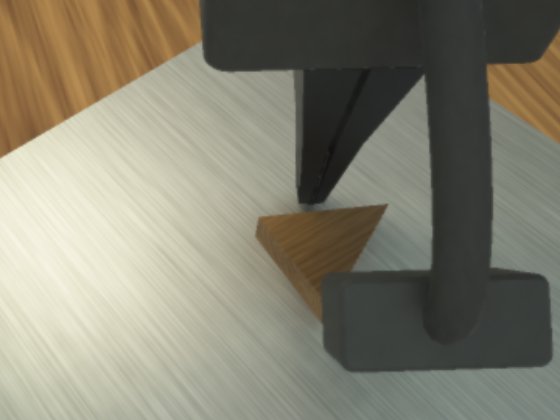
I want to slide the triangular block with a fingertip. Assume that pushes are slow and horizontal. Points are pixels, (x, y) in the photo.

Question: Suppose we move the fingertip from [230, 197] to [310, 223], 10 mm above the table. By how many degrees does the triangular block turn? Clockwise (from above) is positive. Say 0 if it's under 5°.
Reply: 0
